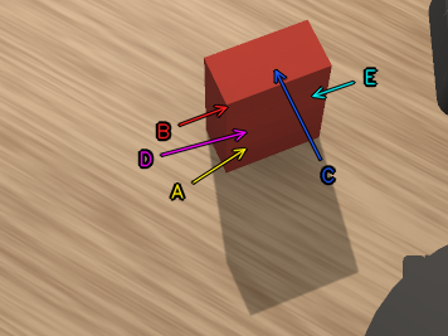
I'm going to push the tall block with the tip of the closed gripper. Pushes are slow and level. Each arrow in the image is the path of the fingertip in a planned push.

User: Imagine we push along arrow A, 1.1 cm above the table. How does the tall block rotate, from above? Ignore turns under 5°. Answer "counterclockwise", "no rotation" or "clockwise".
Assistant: counterclockwise
